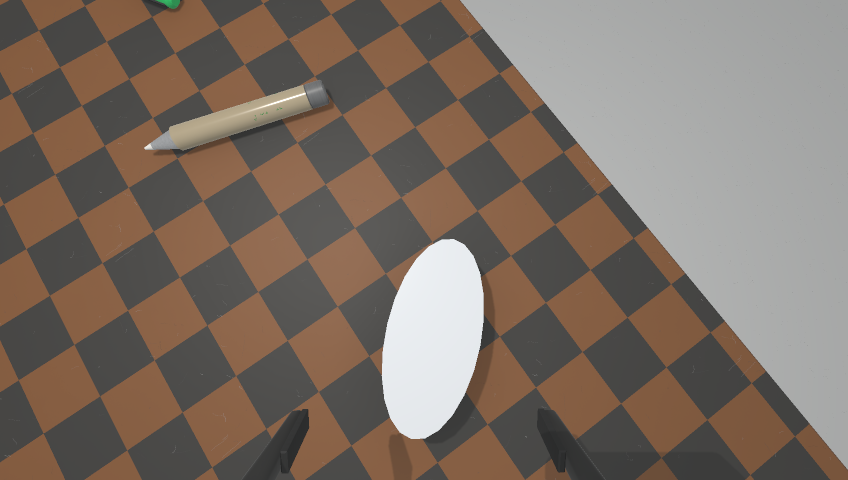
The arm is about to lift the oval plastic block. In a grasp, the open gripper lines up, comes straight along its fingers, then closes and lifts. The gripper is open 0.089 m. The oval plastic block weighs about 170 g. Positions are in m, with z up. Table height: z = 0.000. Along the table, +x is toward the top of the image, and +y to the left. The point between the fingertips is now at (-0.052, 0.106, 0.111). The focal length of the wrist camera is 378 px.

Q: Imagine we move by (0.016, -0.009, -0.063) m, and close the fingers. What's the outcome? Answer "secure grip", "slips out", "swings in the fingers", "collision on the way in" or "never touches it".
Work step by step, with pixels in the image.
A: Open fingertips: (359, 356) and (518, 355)
Their height above the table: 0.048 m
Way in: clear.
Between the pads: nothing. They close 0.011 m short of it.
Answer: never touches it

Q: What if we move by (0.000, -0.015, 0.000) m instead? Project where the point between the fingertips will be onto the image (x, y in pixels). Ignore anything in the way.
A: (462, 417)

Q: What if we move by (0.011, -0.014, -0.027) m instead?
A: (453, 376)

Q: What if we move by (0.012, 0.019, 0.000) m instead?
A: (376, 385)

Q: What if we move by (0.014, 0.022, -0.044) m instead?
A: (380, 365)
